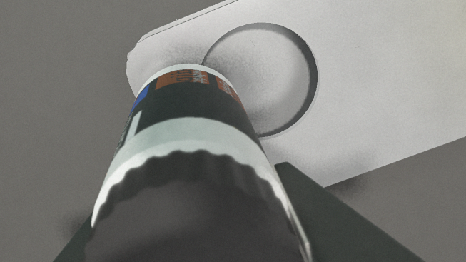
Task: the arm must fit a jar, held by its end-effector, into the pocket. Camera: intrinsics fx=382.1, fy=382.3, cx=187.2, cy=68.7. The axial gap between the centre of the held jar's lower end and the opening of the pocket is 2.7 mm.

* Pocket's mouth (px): [258, 83]
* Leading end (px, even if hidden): [187, 115]
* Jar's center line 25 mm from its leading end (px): [188, 141]
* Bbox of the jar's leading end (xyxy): [138, 67, 236, 160]
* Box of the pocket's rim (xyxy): [197, 22, 319, 140]
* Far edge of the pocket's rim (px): [274, 137]
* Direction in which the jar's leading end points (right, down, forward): [-0.01, -0.24, 0.97]
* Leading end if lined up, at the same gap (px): [260, 85]
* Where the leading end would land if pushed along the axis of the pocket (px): [187, 112]
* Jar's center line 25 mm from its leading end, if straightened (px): [188, 141]

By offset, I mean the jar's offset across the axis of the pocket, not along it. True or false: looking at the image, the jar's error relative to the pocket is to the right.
False

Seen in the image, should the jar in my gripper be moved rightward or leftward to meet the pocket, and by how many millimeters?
Rightward, 31.7 mm

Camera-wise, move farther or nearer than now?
Nearer

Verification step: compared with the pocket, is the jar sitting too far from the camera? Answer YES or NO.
YES
